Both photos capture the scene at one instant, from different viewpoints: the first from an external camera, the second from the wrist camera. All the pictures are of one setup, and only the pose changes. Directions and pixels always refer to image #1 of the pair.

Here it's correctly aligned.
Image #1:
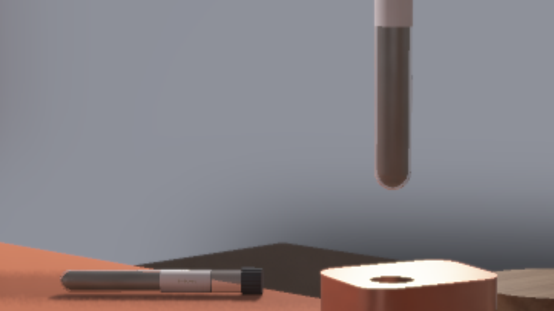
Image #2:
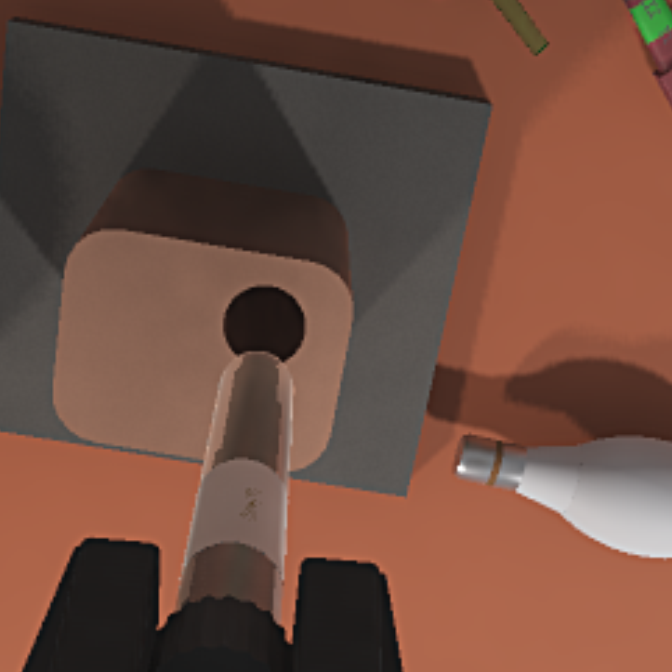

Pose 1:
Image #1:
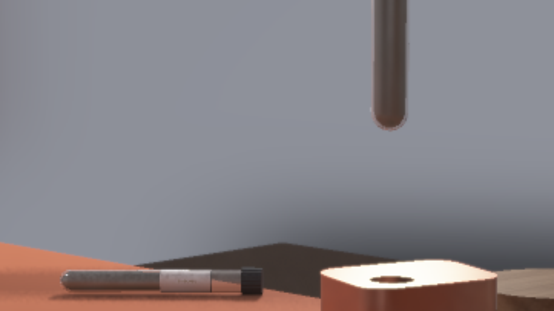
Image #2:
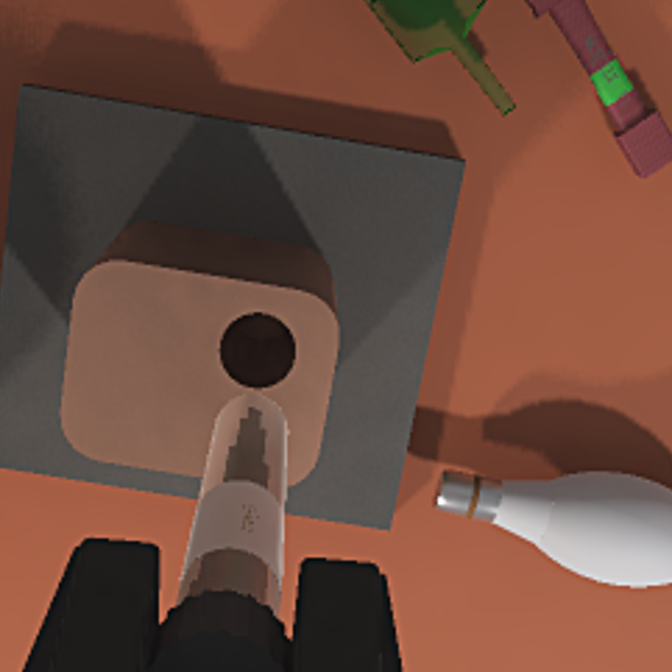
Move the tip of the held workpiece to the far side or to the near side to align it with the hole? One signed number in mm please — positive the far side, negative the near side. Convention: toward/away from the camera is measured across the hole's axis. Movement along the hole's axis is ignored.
-0.6
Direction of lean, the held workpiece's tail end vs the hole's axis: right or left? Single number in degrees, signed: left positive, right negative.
0

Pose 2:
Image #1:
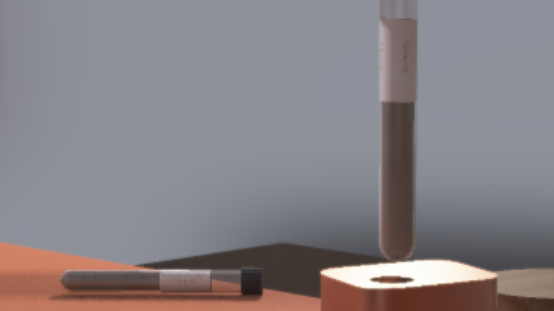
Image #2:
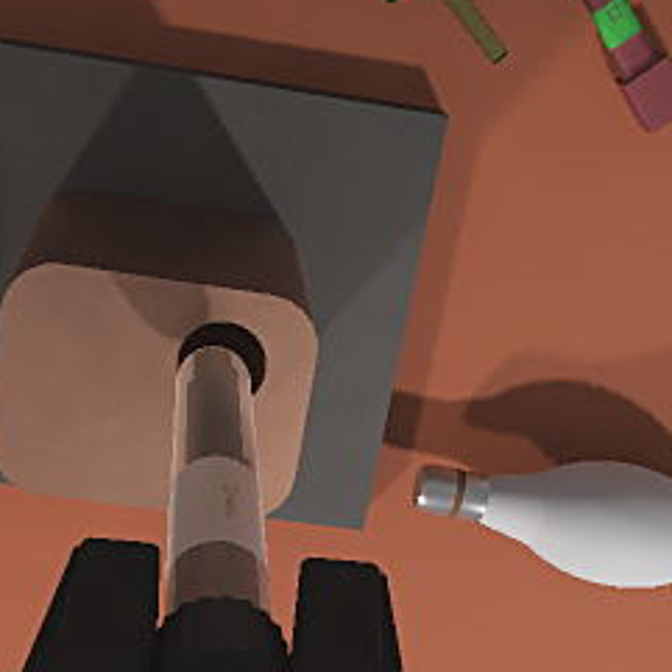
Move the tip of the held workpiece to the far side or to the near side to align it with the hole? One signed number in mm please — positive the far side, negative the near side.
-0.2
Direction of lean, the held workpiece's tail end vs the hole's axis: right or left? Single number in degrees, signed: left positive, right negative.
0

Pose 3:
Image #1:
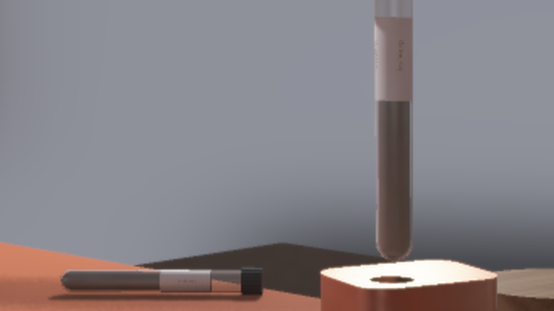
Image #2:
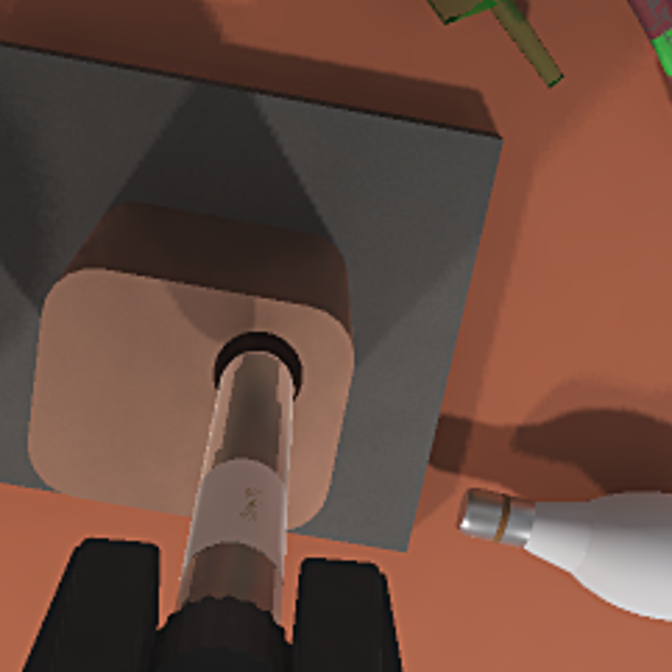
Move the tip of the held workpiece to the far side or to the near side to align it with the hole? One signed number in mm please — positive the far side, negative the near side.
+1.3
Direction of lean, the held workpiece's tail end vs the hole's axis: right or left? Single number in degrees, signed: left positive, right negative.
+1

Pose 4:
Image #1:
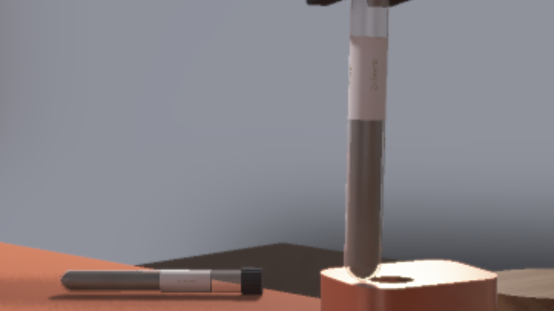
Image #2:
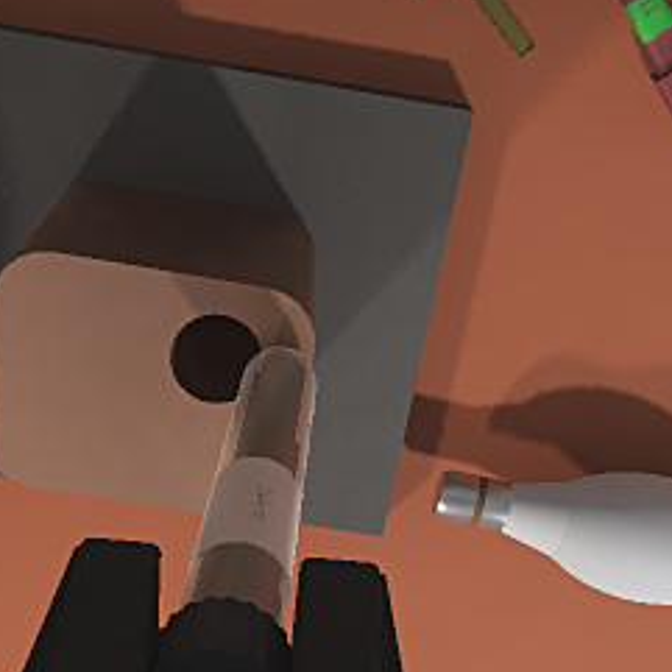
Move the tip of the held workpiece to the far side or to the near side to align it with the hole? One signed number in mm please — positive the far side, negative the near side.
+4.8
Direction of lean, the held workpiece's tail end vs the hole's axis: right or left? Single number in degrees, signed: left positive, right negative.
-1
